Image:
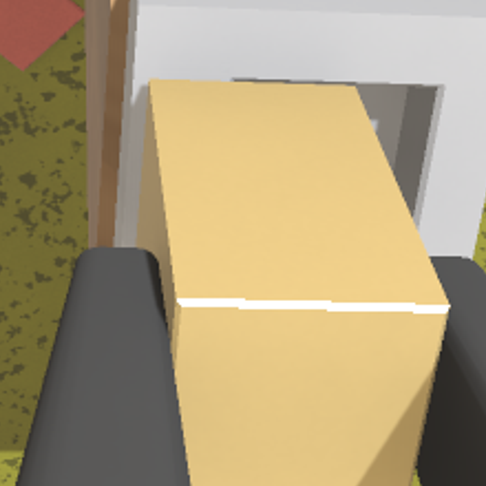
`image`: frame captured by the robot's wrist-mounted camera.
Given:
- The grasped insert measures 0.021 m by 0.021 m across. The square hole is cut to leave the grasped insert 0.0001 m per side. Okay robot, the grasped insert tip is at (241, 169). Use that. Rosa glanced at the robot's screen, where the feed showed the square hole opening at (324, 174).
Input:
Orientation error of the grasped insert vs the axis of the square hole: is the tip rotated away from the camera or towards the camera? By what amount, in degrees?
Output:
0.0 degrees
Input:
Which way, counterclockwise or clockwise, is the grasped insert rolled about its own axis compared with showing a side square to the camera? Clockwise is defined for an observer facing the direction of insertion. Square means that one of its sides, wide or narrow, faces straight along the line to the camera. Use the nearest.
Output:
clockwise
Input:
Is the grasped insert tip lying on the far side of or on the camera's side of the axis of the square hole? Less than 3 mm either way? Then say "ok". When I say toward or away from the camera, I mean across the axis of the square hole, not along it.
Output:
camera's side
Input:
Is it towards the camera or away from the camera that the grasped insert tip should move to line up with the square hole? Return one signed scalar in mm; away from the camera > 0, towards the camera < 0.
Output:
+4.3
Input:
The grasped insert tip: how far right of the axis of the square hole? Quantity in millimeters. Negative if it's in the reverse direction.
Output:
-8.3
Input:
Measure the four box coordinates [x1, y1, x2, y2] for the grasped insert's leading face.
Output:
[139, 80, 349, 251]
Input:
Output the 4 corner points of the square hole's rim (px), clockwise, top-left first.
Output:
(235, 83), (439, 90), (407, 259), (216, 254)
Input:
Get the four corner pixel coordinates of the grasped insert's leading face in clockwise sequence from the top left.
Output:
(152, 80), (349, 87), (324, 251), (139, 246)
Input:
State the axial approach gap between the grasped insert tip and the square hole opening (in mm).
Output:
1.4
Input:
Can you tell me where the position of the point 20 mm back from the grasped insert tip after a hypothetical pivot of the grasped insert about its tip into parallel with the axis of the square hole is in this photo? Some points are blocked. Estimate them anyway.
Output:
(268, 285)
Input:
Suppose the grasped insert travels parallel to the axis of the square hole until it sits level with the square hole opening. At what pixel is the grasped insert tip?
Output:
(239, 162)
